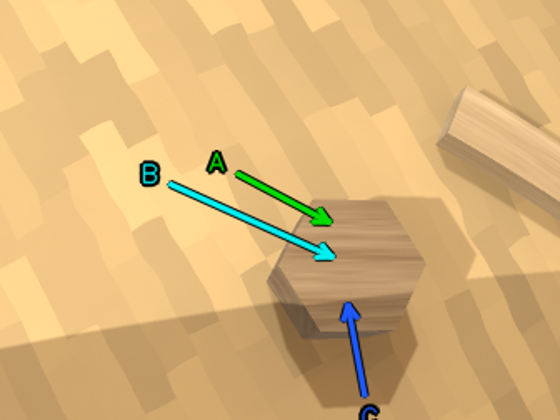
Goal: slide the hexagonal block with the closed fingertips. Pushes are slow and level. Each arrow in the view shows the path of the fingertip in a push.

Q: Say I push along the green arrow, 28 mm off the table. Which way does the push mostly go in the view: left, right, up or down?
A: right

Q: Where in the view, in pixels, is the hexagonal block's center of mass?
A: [343, 272]

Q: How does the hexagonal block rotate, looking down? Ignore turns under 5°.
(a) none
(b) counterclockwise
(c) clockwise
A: c
